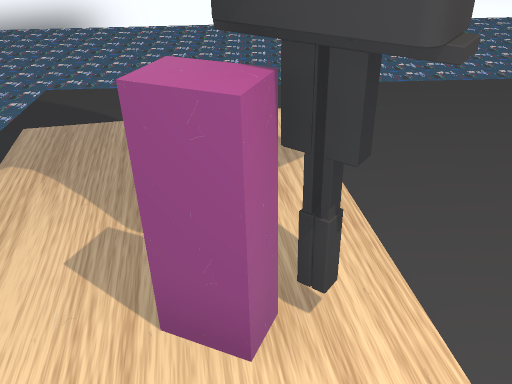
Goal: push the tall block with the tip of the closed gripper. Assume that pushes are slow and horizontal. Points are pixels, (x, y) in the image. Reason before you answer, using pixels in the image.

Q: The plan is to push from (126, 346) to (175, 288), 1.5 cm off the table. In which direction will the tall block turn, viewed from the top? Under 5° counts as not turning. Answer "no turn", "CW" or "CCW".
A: Center of mass: (211, 217)
Looking along the push, its line passes 2.4 cm left of the center of mass.
Pushing on the left turns it clockwise.
Answer: CW
